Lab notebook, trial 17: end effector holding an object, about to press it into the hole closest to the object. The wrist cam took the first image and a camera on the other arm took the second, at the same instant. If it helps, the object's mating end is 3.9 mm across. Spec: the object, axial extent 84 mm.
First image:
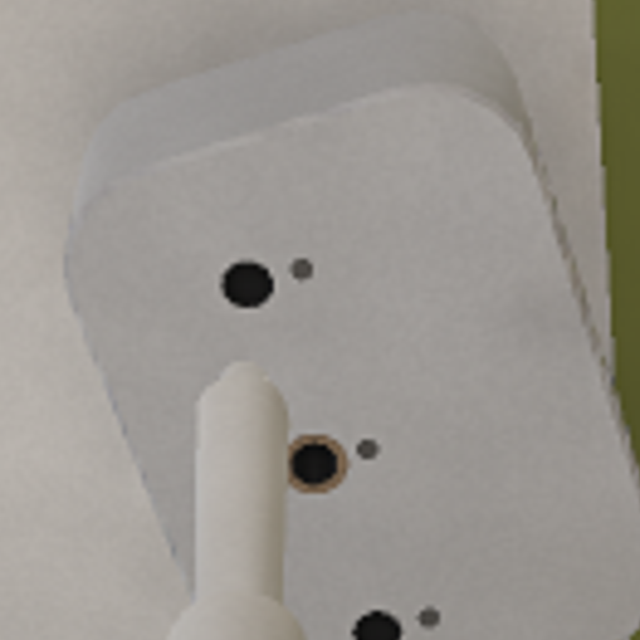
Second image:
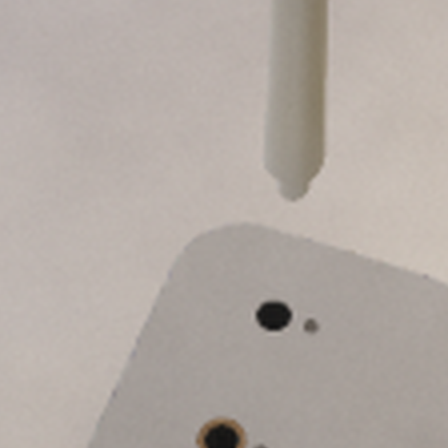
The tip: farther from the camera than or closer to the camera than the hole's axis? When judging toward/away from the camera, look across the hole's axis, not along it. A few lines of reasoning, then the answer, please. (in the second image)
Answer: The second image: tip at [292, 188], hole at [273, 315]
The first image: tip at [244, 381], hole at [247, 284]
Let g be the gap along the axis, d the offset away from the second image's camera, and s the offset to the right in the second image
s ≈ 2.0 mm
In the second image it looks 15.1 mm out along the axis: 0.5 g + 0.86 d - 0.01 s = 15.1
In the first image it looks 7.7 mm out along the axis: 0.41 g - 0.71 d - 0.57 s = 7.7
Solving: g = 25.9 mm, d = 2.5 mm
Final answer: farther
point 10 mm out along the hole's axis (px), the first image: [246, 332]
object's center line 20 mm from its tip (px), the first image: [241, 506]
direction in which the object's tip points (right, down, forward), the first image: [-0.03, -0.36, 0.93]
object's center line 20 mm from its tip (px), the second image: [296, 79]
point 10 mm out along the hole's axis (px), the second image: [274, 275]
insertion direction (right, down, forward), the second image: [-0.03, 0.54, 0.84]
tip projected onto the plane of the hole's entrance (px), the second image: [288, 299]
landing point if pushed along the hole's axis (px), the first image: [247, 252]
